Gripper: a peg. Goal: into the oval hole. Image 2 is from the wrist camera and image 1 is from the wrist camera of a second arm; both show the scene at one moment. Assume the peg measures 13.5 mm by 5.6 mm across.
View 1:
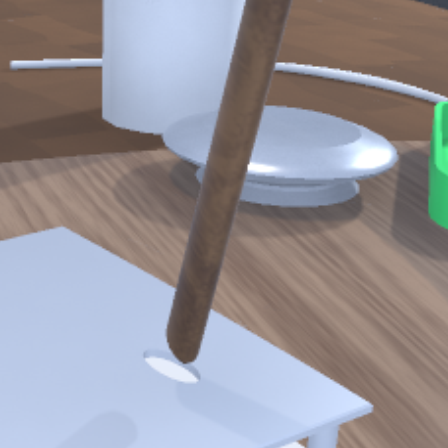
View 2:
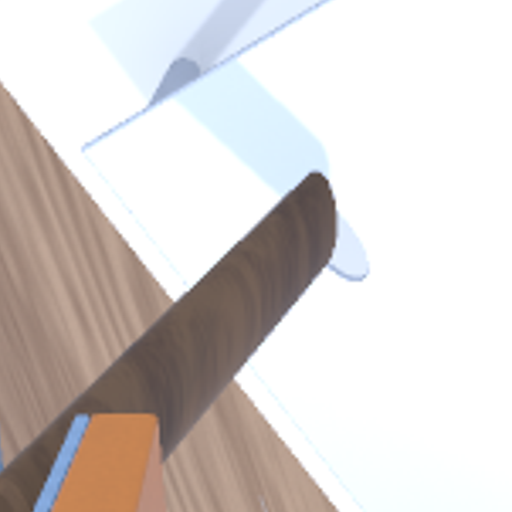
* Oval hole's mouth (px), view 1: (171, 365)
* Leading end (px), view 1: (182, 342)
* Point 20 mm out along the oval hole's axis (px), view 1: (175, 260)
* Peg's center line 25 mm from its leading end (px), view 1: (214, 214)
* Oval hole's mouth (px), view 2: (333, 240)
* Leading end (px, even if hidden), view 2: (318, 219)
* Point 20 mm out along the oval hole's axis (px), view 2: (316, 313)
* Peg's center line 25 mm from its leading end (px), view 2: (260, 281)
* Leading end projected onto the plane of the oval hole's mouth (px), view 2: (325, 192)
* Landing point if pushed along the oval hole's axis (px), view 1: (179, 385)
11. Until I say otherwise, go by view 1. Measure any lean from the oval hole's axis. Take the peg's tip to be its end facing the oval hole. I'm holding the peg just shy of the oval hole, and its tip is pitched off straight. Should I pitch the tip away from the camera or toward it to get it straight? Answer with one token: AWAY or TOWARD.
TOWARD
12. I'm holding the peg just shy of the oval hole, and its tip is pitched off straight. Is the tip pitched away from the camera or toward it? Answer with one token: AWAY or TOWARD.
AWAY
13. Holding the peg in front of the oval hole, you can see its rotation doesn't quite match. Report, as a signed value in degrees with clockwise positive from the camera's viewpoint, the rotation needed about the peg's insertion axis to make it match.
-32.0 degrees
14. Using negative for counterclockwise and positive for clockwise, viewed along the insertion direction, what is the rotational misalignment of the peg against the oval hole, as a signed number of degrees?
+32.0°
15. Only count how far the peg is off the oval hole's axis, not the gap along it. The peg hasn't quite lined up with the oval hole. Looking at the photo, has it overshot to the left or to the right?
It has overshot to the right.
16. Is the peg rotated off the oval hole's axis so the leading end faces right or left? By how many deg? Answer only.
9.3° left
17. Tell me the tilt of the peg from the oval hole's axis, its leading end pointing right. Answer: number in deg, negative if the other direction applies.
-9.3
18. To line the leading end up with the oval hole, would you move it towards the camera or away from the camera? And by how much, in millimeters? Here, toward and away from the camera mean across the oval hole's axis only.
7.2 mm away
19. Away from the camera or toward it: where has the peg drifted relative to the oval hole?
Toward it
